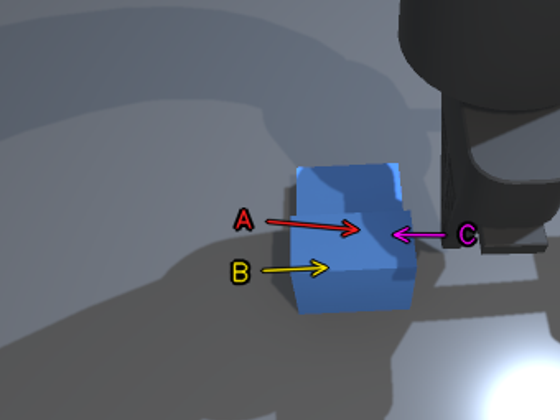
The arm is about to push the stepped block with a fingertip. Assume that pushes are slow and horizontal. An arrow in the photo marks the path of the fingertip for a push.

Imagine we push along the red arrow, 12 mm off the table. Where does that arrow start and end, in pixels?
From (267, 221) to (356, 229)

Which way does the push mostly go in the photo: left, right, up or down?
right

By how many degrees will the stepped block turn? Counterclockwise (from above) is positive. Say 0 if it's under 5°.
-20
